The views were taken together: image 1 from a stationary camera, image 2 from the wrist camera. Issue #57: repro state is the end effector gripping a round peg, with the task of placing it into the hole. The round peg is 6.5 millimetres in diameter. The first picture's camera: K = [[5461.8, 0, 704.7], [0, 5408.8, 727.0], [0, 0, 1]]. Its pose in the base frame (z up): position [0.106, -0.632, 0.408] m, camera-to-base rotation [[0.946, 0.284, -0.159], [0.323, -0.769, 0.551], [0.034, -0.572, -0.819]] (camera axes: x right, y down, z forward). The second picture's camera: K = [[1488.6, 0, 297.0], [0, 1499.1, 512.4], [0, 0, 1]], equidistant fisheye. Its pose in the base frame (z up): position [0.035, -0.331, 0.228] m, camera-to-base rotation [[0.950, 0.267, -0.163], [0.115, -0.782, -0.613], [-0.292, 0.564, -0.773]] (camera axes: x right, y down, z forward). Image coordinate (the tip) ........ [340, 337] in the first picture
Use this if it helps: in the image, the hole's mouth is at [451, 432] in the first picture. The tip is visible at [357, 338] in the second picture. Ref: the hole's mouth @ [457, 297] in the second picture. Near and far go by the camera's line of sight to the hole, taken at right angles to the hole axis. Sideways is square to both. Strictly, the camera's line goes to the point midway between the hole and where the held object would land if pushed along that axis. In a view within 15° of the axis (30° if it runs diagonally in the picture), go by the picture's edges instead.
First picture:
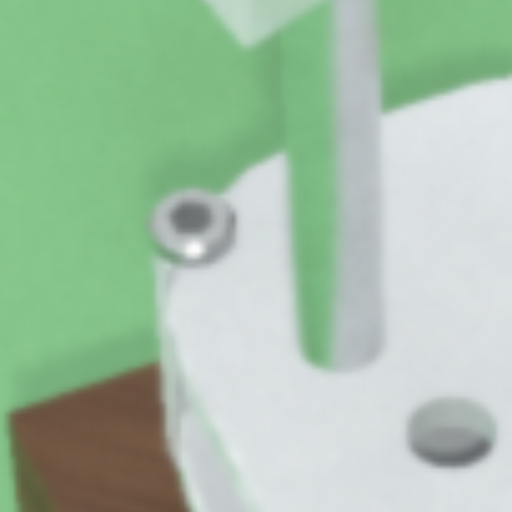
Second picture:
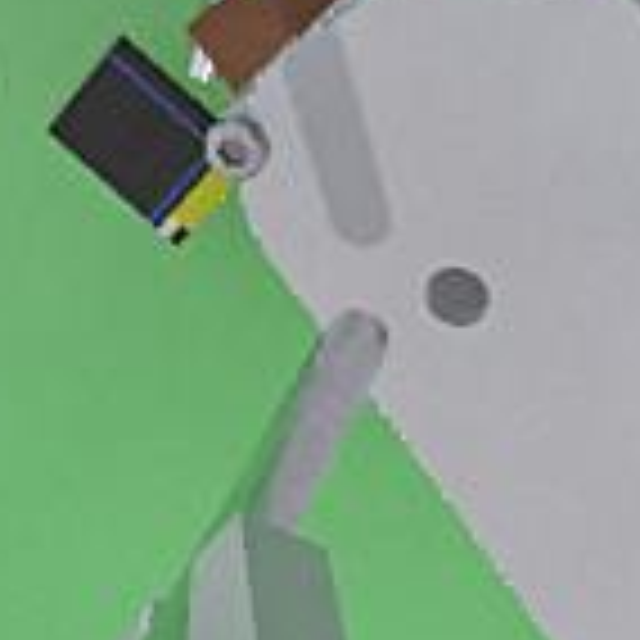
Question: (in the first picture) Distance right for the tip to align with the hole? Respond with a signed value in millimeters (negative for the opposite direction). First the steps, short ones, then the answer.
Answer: Tip at [340, 337], hole at [451, 432]
Gap along the axis ≈ 9.8 mm
Pushed straight in, it lands at [343, 421]
Its miss has a component of 108.0 px left
Scale that way ≈ 13.85 px/mm
Offset = 108.0 / 13.85 = 7.8 mm
So: 7.8
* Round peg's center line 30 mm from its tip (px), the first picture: [331, 54]
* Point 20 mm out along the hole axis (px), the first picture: [450, 255]
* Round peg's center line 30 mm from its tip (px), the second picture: [261, 513]
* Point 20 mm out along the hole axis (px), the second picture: [412, 396]
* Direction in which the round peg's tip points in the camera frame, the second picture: [0.29, -0.56, 0.77]
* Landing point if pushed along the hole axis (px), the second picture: [382, 294]
